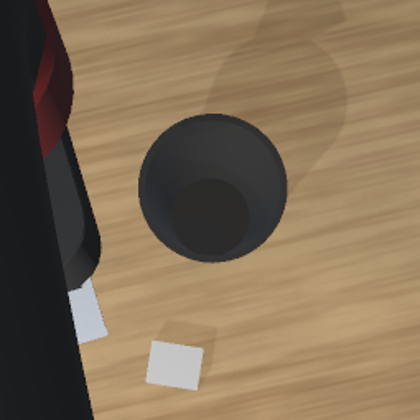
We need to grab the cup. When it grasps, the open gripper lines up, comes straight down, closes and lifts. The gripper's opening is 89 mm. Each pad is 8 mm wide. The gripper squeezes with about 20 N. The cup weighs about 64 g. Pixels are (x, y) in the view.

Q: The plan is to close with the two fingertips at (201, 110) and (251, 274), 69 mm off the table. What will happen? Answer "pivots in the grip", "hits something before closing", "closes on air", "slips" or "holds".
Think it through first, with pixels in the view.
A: Way in: clear.
The fingers overlap it by 26 mm from their tips.
Width at the pads: 73 mm
Once gripped, the pads press on it head-on.
Weight: about 64 g
Center of mass: (211, 205), 9 mm horizontally from the middle of where it's gripped
The pads can hold that.
Answer: holds
